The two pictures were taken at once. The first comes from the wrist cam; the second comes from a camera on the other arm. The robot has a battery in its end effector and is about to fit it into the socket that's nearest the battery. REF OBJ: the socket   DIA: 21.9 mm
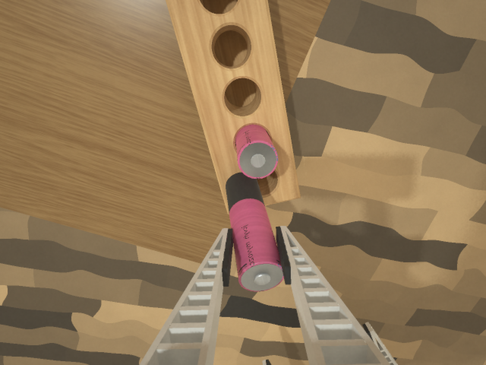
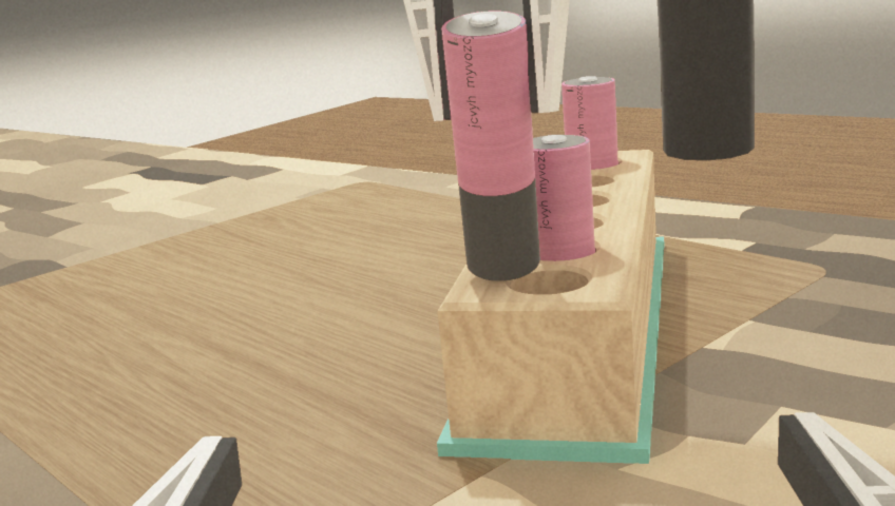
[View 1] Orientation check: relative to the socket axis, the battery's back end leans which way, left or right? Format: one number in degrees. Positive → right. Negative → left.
2.9

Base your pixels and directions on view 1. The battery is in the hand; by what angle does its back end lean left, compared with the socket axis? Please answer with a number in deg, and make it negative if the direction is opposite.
-2.9

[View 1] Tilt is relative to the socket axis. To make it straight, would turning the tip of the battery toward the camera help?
No

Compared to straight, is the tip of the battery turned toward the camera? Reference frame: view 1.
Yes
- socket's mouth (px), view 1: (261, 181)
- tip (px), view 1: (241, 185)
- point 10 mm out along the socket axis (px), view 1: (263, 188)
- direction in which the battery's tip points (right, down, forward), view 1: [-0.12, -0.56, 0.82]
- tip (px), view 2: (503, 262)
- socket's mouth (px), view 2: (548, 279)
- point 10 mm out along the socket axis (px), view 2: (546, 245)
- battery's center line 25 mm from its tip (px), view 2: (496, 184)
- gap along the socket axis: 4.3 mm
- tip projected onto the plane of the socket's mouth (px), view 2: (504, 276)
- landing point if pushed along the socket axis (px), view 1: (241, 182)
